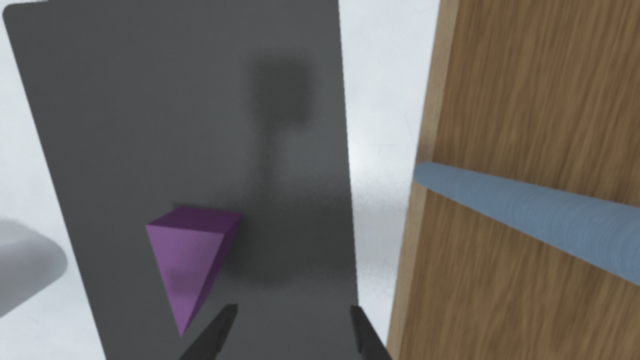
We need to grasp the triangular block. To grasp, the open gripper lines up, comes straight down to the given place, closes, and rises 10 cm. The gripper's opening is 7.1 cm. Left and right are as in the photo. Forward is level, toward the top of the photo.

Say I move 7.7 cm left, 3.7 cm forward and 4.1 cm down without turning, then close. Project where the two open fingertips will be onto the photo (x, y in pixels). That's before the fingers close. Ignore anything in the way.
(151, 228) and (244, 230)

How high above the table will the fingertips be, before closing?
1.8 cm

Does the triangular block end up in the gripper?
Yes.

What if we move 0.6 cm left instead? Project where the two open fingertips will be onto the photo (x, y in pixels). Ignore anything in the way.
(228, 307) and (340, 308)

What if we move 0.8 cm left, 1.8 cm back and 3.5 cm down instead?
(243, 296) and (333, 298)

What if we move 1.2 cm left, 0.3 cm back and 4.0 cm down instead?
(239, 274) and (328, 276)

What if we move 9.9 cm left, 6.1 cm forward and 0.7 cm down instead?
(71, 212) and (190, 215)
